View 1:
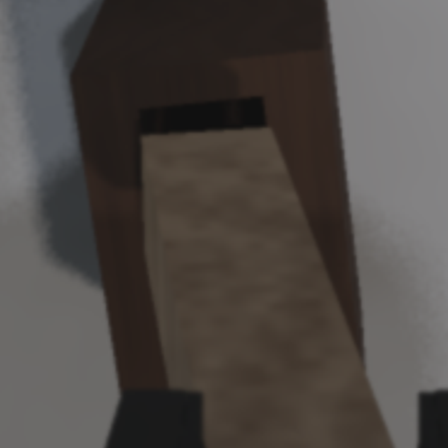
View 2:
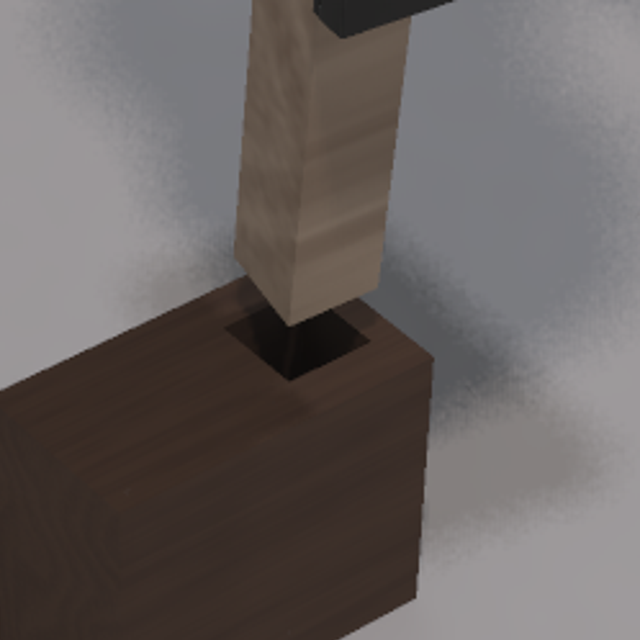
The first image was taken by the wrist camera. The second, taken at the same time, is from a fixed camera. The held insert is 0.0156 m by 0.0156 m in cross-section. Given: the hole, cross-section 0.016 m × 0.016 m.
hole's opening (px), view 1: (208, 161)
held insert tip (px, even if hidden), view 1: (206, 187)
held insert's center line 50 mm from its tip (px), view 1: (268, 411)
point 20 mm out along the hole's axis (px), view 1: (198, 221)
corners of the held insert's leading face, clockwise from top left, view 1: (149, 140), (260, 132), (261, 232), (152, 240)
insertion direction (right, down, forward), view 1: [0.00, -0.28, 0.96]
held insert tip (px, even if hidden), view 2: (305, 276)
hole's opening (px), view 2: (297, 334)
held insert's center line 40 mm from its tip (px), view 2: (323, 86)
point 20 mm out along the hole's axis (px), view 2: (301, 228)
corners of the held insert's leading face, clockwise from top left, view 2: (242, 263), (319, 230), (367, 290), (290, 323)
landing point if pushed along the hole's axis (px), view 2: (302, 334)
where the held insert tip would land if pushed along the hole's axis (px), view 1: (211, 155)
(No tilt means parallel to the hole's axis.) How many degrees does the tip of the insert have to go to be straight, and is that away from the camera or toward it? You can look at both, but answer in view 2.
11°, toward the camera
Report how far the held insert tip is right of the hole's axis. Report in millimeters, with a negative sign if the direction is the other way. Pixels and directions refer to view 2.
0.8
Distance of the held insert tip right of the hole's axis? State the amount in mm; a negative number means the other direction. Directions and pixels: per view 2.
0.8
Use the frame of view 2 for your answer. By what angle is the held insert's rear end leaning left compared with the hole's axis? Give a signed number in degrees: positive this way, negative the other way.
-2
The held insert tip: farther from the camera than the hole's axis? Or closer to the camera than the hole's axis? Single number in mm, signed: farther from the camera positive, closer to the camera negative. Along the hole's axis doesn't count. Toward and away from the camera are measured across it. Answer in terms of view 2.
0.1
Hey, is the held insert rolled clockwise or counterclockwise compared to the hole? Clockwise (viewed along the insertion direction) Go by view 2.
clockwise
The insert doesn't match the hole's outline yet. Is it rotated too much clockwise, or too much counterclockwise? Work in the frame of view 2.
It's rotated too much clockwise.
